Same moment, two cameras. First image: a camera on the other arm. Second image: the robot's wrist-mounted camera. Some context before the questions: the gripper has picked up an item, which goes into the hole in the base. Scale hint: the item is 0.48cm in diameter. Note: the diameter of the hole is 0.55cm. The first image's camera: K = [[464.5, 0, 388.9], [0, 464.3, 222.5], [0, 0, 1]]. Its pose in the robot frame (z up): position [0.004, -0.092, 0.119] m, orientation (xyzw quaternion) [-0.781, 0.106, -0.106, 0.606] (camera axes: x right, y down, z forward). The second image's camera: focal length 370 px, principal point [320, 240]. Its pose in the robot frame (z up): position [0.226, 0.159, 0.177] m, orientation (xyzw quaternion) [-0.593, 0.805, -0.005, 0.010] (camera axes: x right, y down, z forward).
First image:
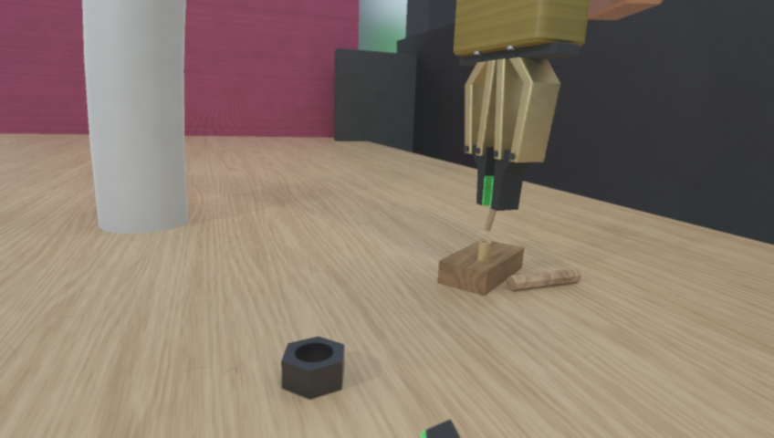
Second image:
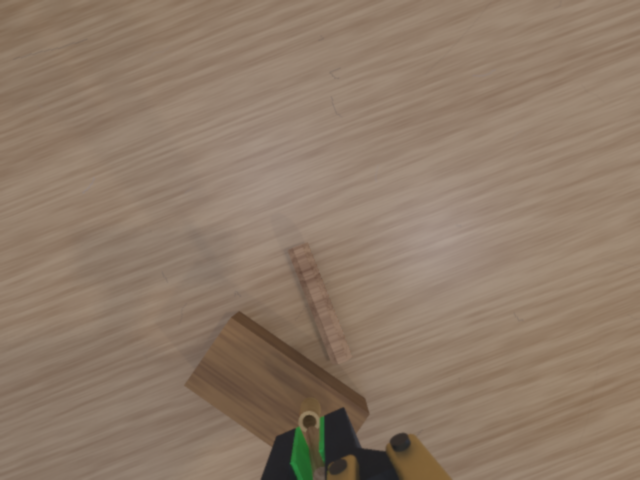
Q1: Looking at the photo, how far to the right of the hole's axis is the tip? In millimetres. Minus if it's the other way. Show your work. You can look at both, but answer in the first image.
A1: Tip at [487, 229], hole at [485, 241]
Gap along the axis ≈ 9.1 mm
Pushed straight in, it lands at [485, 242]
Its miss has a component of 0.7 px right
Scale that way ≈ 1.47 px/mm
Offset = 0.7 / 1.47 = 0.5 mm
=> 0.5
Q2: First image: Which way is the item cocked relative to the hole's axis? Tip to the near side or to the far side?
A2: Far side
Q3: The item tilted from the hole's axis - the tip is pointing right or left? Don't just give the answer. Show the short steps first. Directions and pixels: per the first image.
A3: Tip at [487, 229]
10 mm back along its center line: [491, 216]
If it were straight, that would be at [488, 215]
The difference has a component of 3.1 px right
At about 1.5 px/mm, that's 3.1 / 1.5 = 2.1 mm
Its tail end leans asin(2.1 / 10) = 12° that way, so its tip points left
=> Left
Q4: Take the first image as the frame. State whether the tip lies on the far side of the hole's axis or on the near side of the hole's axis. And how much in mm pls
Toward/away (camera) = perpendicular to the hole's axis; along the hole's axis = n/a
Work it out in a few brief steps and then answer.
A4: The first image: tip at [487, 229], hole at [485, 241]
The second image: tip at [312, 433], hole at [309, 422]
Let g be the gap along the axis, d the offset away from the first image's camera, and s the offset to the right in the first image
s ≈ 0.5 mm
In the first image it looks 8.3 mm out along the axis: 0.96 g + 0.27 d = 8.3
In the second image it looks 1.5 mm across the axis (right is positive): -0.99 d + 0.14 s = 1.5
Solving: g = 9.1 mm, d = -1.4 mm
=> Near side, 1.4 mm
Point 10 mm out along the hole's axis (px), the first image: [486, 227]
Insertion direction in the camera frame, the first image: [-0.04, 0.97, 0.24]
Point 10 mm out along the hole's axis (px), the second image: [308, 434]
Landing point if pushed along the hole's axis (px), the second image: [313, 421]
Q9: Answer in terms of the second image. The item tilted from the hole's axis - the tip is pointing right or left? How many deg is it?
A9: Left, 5°
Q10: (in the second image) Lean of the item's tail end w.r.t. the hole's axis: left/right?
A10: Right
